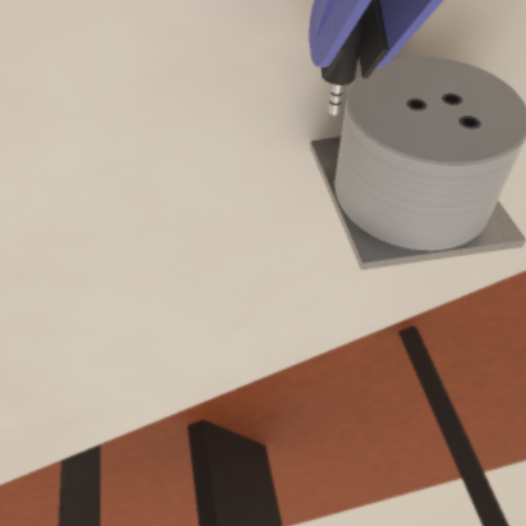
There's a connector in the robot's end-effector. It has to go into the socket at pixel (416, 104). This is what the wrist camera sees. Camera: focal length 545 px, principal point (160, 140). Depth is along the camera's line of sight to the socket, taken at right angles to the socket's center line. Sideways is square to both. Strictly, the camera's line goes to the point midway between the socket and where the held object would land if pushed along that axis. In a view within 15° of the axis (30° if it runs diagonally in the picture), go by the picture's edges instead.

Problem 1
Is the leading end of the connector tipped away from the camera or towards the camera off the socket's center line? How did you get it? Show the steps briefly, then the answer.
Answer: If it were straight, the connector would be seen about 49° from end-on
It's seen about 54° from end-on
Its tail end leans 54 - 49 = 5° away from the camera, so its leading end points towards the camera
Answer: Towards

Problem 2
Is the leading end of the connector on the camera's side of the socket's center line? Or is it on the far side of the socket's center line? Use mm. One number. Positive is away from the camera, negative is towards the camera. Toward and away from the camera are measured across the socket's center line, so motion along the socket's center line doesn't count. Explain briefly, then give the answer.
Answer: Leading end at (333, 113), socket at (416, 104)
Gap along the axis ≈ 0.2 mm
Pushed straight in, it lands at (333, 113)
Its miss has a component of 20.9 px towards the camera
Scale that way ≈ 1.98 px/mm
Offset = 20.9 / 1.98 = 10.6 mm
Answer: -10.6
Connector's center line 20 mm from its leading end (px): (340, 59)
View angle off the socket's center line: 51 deg
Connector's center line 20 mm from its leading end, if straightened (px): (340, 62)
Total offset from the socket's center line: 26.4 mm
